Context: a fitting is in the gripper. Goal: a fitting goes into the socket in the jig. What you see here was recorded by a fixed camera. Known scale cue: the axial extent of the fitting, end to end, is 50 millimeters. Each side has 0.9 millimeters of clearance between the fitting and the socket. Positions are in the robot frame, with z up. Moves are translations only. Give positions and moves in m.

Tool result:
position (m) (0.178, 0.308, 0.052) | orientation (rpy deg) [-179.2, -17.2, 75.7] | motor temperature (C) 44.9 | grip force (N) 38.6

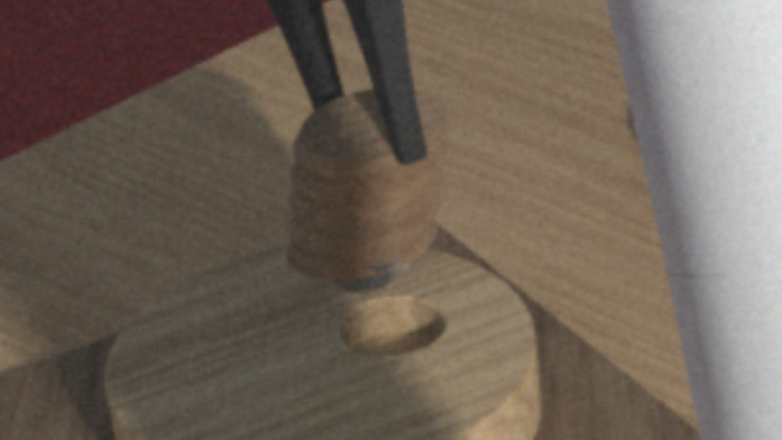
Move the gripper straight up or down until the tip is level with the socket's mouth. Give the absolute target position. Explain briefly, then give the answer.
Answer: Now at (0.178, 0.308, 0.052)
Move by (0.000, 0.000, -0.010)
x: 0.178 + 0.000 = 0.178
y: 0.308 + 0.000 = 0.308
z: 0.052 - 0.010 = 0.042
Answer: (0.178, 0.308, 0.042)
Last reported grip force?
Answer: 38.6 N
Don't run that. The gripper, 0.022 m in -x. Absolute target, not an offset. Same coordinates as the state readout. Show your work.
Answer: Now at (0.178, 0.308, 0.052)
Move by (-0.022, 0.000, 0.000)
x: 0.178 - 0.022 = 0.156
y: 0.308 + 0.000 = 0.308
z: 0.052 + 0.000 = 0.052
Answer: (0.156, 0.308, 0.052)
